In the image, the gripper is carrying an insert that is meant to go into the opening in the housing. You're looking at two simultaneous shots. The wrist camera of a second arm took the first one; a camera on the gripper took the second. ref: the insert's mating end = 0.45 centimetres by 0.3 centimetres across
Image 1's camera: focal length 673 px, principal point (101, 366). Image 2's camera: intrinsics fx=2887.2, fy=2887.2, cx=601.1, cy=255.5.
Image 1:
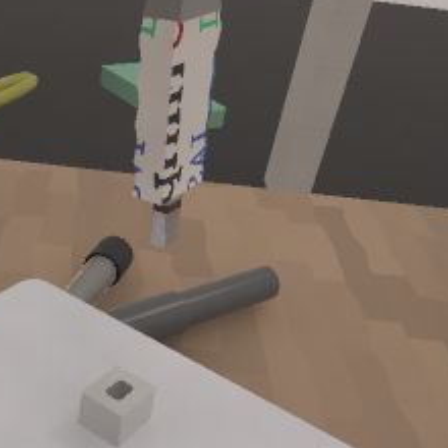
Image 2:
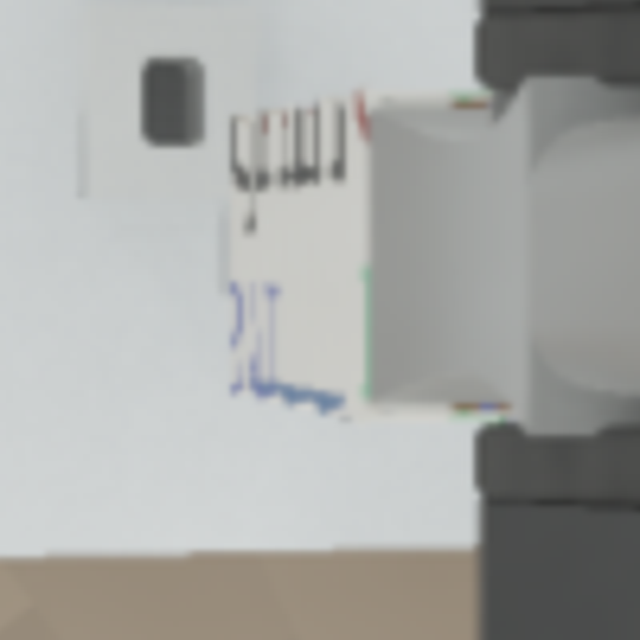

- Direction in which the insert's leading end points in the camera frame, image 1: [-0.01, 0.78, 0.62]
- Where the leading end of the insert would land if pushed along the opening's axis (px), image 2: (184, 241)
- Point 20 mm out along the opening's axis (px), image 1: (133, 301)
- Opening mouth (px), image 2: (173, 101)
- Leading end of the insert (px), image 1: (164, 241)
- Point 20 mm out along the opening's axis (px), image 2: (214, 93)

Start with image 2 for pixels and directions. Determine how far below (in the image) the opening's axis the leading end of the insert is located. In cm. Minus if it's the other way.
0.8

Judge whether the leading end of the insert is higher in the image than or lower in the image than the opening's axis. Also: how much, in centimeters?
Lower, 0.8 cm
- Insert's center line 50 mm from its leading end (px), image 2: (587, 256)
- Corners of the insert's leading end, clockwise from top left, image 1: (151, 243), (164, 235), (176, 240), (164, 248)
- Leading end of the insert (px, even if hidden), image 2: (246, 256)
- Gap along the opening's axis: 2.8 cm

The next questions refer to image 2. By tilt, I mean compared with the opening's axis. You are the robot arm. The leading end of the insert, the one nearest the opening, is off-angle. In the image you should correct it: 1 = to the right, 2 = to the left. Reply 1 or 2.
1

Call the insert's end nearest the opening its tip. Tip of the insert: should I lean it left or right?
Right.
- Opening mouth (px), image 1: (119, 389)

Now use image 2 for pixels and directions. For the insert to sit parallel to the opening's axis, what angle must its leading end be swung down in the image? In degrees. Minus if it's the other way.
-2

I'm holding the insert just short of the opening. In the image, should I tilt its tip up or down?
Up
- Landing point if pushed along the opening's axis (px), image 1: (141, 368)
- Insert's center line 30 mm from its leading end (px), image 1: (179, 49)
